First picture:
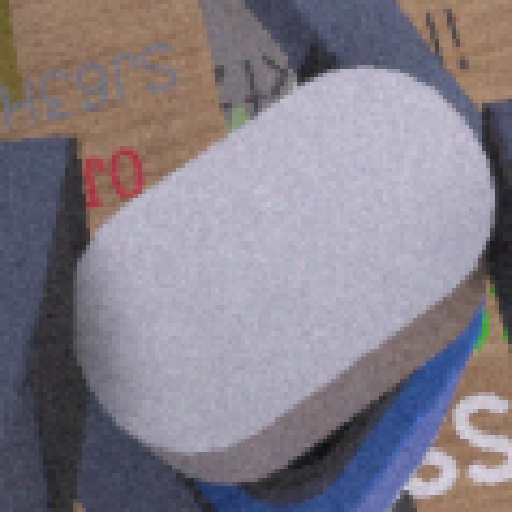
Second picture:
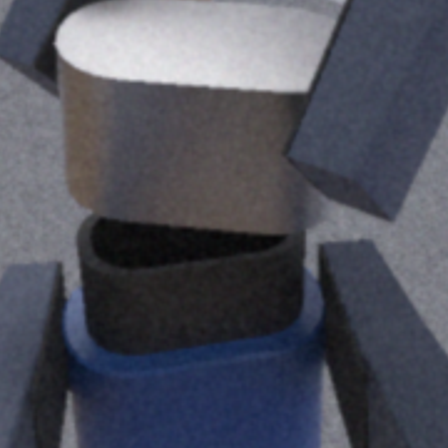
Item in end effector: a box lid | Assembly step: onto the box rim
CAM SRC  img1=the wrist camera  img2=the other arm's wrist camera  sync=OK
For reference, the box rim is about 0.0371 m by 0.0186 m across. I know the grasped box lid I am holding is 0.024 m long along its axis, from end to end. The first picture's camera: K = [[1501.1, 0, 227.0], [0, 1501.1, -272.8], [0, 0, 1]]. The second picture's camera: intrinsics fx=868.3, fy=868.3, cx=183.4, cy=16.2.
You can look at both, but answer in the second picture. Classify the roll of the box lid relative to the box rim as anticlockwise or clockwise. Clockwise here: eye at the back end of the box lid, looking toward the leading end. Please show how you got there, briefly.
Across its leading end, its midline runs from [67, 164] to [342, 188]
Matched to the box rim, that would run from [64, 189] to [334, 163]
So it's rolled about 16° clockwise
So: Clockwise
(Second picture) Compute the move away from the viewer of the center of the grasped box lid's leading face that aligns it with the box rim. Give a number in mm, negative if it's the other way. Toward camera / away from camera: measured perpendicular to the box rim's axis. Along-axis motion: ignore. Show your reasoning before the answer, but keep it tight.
Leading end at [202, 176], box rim at [191, 227]
Gap along the axis ≈ 11.2 mm
Pushed straight on, it lands at [204, 234]
Its miss has a component of 7.8 px toward the viewer
Scale that way ≈ 4.03 px/mm
Offset = 7.8 / 4.03 = 1.9 mm
So: +1.9
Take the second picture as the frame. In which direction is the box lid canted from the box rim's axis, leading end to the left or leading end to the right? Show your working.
Leading end at [202, 176]
20 mm back along its center line: [206, 64]
If it were straight, that would be at [199, 61]
The difference has a component of 7.4 px to the right
At about 6.96 px/mm, that's 7.4 / 6.96 = 1.1 mm
Its back end leans asin(1.1 / 20) = 3° that way, so its leading end points to the left
So: Left
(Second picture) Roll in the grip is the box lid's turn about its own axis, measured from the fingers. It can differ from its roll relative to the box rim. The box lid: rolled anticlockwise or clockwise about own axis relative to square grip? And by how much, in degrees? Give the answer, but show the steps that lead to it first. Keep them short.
Across its leading end, its midline runs from [67, 164] to [342, 188]
Square in the fingers, that would run from [97, 127] to [326, 232]
So it's rolled about 29° anticlockwise
So: Anticlockwise, 29 degrees
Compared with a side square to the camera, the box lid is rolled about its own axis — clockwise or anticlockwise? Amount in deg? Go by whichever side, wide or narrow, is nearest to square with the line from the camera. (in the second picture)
Clockwise, 4 degrees
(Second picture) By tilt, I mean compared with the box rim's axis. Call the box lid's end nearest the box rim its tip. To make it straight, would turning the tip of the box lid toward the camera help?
Yes
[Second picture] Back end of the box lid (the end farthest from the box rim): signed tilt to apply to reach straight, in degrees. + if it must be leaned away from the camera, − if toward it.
3°
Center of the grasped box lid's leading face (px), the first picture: [303, 304]
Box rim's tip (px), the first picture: [330, 326]
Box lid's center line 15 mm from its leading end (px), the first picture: [291, 271]
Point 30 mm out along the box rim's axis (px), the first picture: [330, 263]
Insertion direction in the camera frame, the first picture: [0.06, 0.54, 0.84]
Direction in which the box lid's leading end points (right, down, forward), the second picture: [-0.02, 0.89, 0.47]
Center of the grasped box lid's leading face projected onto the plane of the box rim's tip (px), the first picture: [305, 325]
